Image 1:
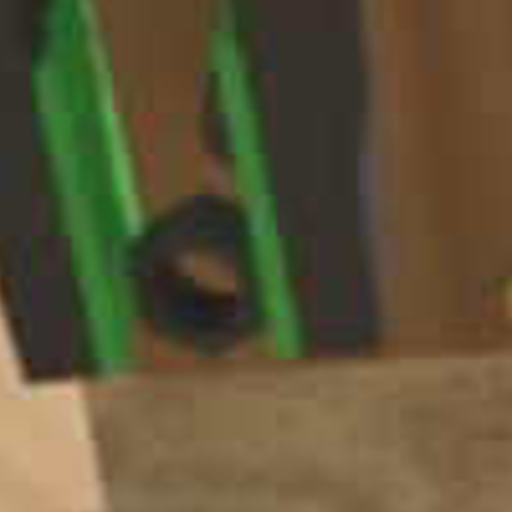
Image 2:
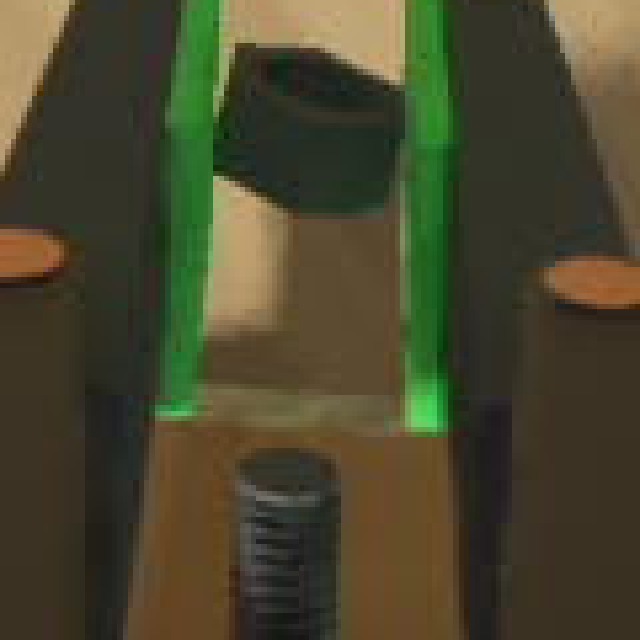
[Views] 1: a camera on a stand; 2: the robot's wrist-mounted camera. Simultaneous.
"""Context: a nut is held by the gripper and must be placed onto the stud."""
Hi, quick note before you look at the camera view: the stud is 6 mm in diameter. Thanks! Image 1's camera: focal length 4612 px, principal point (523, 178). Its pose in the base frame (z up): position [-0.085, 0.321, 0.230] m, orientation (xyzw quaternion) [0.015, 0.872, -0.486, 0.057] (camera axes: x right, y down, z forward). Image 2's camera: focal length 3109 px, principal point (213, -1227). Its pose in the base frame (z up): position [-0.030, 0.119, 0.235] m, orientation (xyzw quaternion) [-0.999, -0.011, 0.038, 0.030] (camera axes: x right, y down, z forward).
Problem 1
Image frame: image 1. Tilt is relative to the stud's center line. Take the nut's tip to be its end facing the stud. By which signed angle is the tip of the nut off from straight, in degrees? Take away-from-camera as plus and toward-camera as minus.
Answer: -3°

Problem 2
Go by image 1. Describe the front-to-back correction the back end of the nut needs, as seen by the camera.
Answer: Leaning toward the camera

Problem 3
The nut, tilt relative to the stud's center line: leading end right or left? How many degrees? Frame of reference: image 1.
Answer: Right, 12 deg

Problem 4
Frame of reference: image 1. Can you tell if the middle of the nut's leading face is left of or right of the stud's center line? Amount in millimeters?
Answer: Left, 0.1 mm
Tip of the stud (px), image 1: (239, 137)
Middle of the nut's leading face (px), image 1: (219, 252)
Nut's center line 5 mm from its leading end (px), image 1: (197, 292)
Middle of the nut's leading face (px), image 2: (296, 176)
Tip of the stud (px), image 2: (287, 471)
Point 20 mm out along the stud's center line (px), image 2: (298, 93)
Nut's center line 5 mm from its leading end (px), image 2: (318, 86)
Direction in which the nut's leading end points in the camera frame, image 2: [-0.25, 0.97, -0.04]
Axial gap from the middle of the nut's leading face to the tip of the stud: 15.7 mm
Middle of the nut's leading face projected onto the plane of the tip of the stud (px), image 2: (287, 472)
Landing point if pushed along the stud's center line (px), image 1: (239, 135)
